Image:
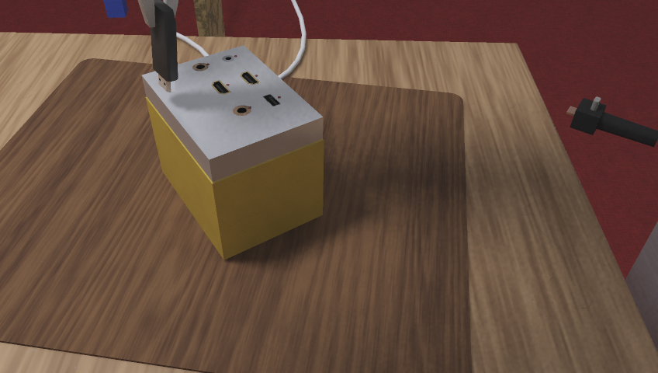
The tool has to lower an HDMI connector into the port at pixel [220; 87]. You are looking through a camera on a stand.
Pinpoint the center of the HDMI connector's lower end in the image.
(166, 87)

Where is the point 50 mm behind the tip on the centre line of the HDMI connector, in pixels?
(162, 6)

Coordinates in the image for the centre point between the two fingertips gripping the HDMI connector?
(160, 24)

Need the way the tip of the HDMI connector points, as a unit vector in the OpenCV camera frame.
[-0.13, 0.78, 0.62]

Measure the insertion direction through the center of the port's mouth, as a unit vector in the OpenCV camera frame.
[-0.02, 0.74, 0.67]

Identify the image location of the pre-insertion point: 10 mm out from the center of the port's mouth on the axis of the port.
(218, 73)

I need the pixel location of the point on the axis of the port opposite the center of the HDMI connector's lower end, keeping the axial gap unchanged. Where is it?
(218, 72)

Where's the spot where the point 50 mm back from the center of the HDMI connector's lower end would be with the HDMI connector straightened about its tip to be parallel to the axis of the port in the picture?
(150, 8)

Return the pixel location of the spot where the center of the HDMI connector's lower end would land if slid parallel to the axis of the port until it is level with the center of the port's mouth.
(169, 102)

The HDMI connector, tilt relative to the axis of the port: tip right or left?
left

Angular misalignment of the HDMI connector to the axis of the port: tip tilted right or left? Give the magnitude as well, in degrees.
left, 7°

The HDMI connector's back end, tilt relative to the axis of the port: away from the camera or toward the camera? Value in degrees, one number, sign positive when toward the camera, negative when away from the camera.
-2

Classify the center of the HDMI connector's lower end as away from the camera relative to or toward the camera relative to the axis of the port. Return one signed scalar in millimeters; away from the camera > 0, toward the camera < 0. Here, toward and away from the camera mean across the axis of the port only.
-9.8

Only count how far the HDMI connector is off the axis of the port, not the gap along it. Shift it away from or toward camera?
Away

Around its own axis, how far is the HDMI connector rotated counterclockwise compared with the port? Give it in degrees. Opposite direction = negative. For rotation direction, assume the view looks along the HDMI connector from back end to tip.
6

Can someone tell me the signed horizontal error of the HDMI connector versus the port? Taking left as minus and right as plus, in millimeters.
-32.3 mm

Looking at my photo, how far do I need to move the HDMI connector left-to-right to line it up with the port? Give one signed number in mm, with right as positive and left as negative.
+32.3 mm
